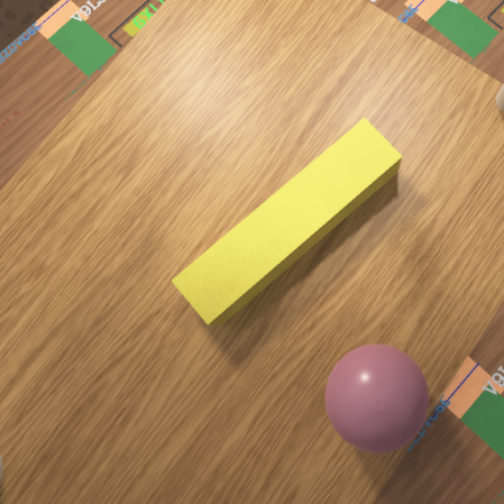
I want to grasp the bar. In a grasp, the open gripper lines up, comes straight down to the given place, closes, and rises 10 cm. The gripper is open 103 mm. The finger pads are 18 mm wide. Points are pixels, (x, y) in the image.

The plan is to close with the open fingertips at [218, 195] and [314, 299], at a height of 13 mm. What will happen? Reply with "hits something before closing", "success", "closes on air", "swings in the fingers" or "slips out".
success
